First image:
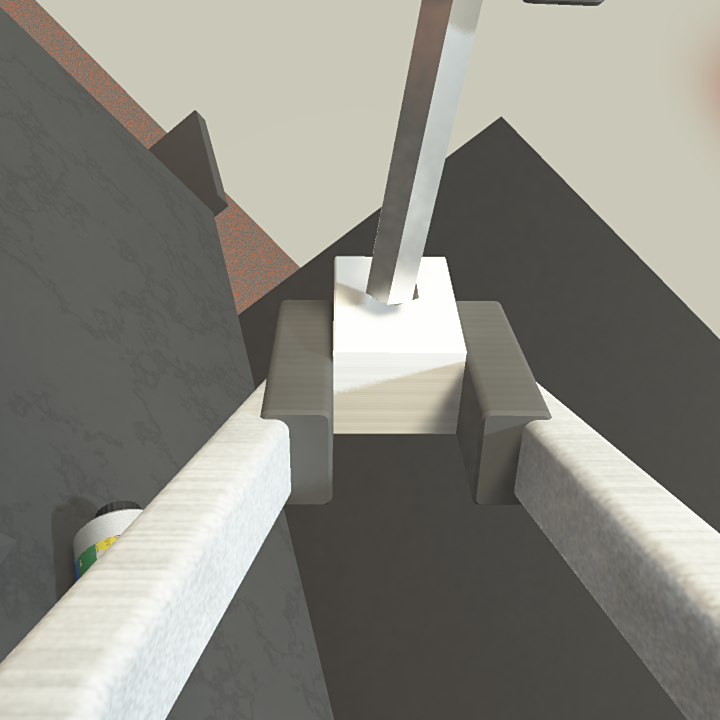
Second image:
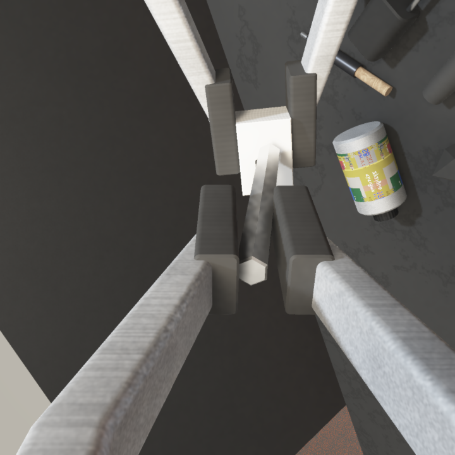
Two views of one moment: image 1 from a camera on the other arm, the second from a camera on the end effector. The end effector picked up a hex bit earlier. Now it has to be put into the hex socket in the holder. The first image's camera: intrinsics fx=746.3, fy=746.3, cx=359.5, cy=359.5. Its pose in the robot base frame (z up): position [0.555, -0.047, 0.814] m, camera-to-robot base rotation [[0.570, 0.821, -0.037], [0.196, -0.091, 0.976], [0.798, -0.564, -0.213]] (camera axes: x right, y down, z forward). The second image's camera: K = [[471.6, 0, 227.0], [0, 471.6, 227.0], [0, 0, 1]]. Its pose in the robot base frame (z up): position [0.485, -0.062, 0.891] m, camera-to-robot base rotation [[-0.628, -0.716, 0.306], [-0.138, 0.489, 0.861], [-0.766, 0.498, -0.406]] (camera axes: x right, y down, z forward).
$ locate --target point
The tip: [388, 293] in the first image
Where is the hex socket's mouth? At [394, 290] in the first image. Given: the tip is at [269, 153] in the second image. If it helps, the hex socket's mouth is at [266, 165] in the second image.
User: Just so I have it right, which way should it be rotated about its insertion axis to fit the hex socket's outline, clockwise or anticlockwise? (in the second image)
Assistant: Anticlockwise
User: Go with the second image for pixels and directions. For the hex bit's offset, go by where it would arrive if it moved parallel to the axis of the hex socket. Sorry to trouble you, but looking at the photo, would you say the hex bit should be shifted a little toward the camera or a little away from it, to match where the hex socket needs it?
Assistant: away
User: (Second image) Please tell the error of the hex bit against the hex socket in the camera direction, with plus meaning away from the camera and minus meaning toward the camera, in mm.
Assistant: -5.3 mm
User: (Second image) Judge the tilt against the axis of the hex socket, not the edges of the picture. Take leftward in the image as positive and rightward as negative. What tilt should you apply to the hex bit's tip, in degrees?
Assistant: 8°
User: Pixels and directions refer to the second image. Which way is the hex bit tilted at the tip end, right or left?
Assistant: Right
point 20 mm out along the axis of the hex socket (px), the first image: [400, 172]
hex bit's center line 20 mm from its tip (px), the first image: [415, 169]
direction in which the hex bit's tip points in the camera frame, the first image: [-0.16, 0.79, 0.59]
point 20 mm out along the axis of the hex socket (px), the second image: [270, 188]
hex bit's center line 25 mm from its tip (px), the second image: [264, 183]
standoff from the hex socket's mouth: 2.9 mm
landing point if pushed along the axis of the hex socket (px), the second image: [268, 150]
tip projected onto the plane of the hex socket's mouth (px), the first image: [387, 309]
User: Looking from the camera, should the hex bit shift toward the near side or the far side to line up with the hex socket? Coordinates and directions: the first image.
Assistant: Far side
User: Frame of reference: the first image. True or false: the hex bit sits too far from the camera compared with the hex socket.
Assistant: False
